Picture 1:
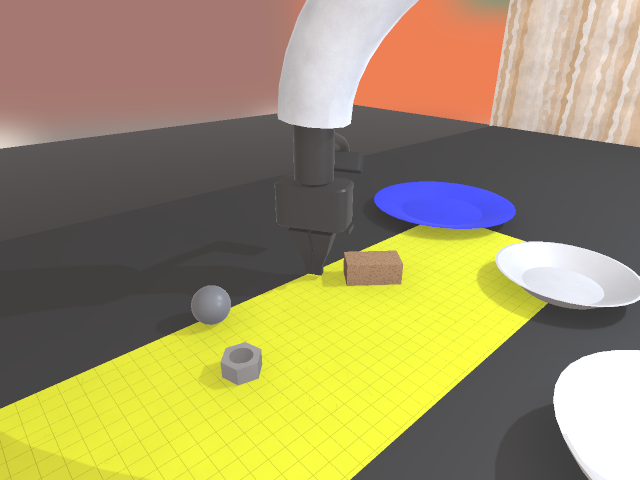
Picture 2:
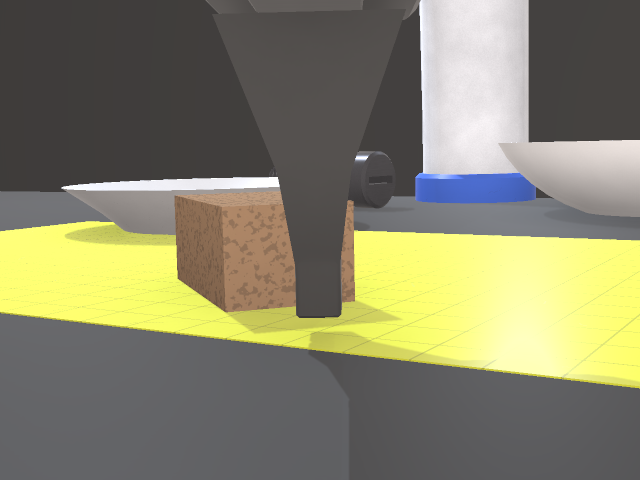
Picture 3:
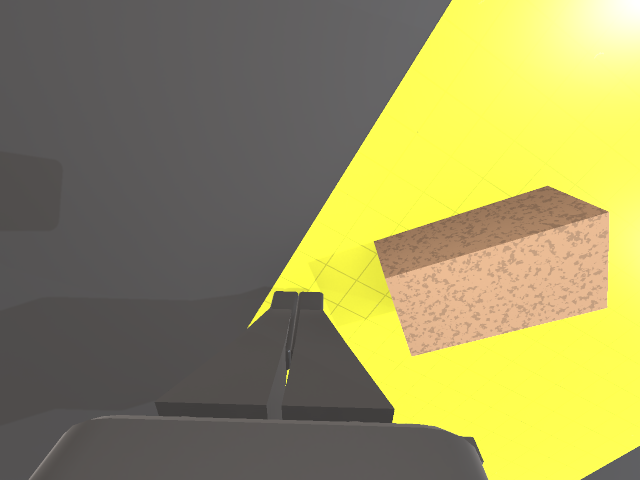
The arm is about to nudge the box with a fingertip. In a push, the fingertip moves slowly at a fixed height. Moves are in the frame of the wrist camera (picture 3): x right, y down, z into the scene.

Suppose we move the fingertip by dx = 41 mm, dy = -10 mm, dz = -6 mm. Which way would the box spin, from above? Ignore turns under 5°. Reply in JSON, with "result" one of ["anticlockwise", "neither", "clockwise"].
{"result": "neither"}
